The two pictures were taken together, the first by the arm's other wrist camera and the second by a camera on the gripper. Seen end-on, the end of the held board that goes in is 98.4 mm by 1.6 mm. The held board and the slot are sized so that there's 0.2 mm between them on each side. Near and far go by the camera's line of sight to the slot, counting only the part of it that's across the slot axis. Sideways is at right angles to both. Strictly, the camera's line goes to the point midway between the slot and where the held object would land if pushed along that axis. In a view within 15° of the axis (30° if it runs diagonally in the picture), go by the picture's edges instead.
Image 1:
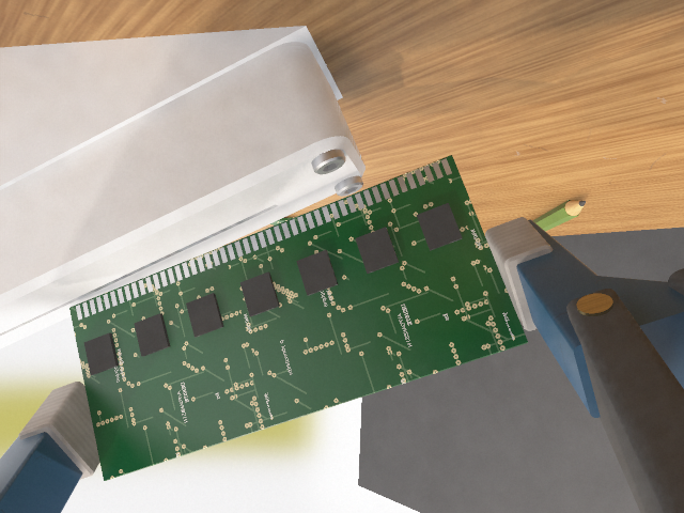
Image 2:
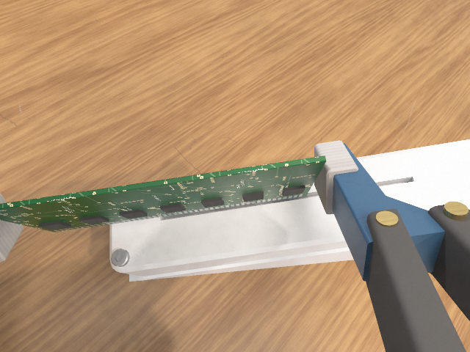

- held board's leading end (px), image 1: [248, 236]
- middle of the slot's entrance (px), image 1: [98, 288]
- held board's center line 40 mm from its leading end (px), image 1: [298, 407]
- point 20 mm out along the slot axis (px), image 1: [123, 366]
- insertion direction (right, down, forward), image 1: [-0.37, -0.91, 0.17]
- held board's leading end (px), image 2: [179, 212]
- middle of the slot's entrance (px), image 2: [283, 199]
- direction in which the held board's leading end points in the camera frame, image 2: [0.07, 0.28, 0.96]
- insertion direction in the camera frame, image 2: [0.13, 0.33, 0.93]
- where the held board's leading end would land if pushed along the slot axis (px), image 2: [182, 214]
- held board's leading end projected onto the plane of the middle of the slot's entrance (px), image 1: [242, 221]

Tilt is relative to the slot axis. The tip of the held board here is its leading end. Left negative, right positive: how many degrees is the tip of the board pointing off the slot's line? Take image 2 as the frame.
-2°

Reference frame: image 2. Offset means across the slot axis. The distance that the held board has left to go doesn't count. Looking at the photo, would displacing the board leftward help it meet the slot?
No

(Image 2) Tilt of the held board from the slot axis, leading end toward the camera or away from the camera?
away

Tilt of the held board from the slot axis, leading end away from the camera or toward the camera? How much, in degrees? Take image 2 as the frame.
away, 5 degrees
